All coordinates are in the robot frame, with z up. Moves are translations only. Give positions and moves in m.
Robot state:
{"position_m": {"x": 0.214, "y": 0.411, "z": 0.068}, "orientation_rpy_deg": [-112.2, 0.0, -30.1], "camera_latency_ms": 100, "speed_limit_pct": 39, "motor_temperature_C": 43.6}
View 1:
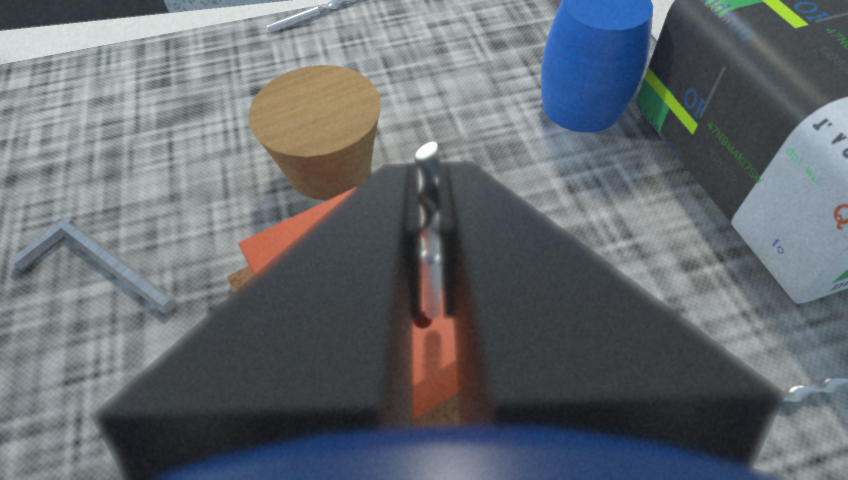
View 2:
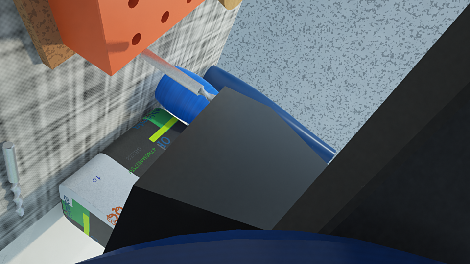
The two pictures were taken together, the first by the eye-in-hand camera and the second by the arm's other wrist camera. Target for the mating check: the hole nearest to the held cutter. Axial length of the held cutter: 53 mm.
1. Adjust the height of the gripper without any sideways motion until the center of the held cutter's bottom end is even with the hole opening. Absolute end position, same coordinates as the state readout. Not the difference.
{"x": 0.214, "y": 0.411, "z": 0.063}
